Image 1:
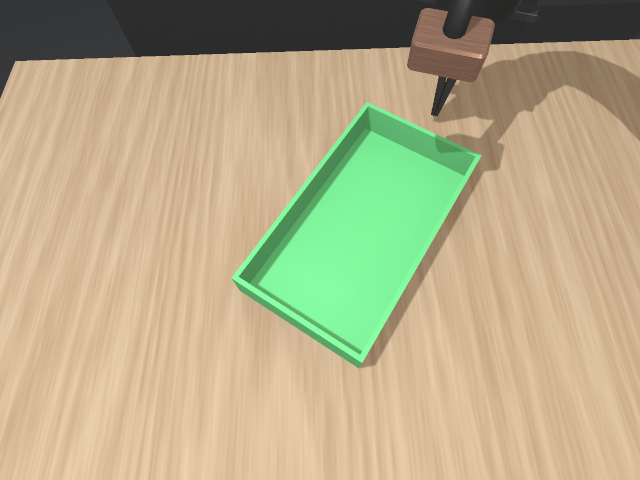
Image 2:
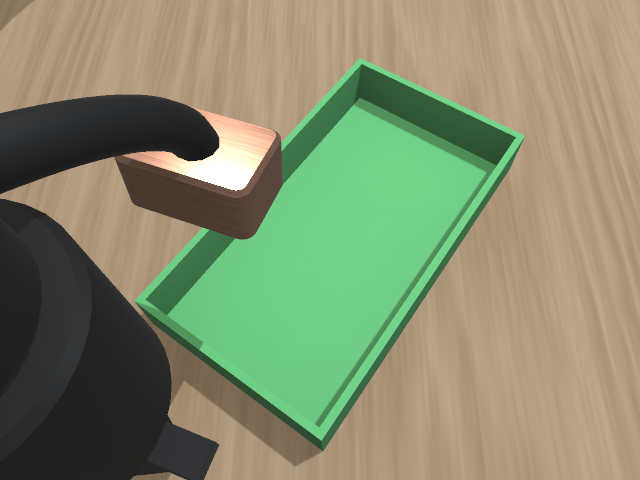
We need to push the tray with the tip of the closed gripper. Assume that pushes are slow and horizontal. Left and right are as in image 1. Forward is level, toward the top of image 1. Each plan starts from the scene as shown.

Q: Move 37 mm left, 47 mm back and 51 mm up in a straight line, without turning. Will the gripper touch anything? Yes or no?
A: No

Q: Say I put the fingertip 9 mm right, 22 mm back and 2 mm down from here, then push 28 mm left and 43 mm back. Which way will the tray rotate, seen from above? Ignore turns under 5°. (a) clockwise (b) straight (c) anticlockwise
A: b

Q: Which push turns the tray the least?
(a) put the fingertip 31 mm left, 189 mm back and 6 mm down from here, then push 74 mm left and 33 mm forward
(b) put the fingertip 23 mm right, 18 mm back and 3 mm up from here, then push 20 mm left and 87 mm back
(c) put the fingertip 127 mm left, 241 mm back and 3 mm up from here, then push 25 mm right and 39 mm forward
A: (c)
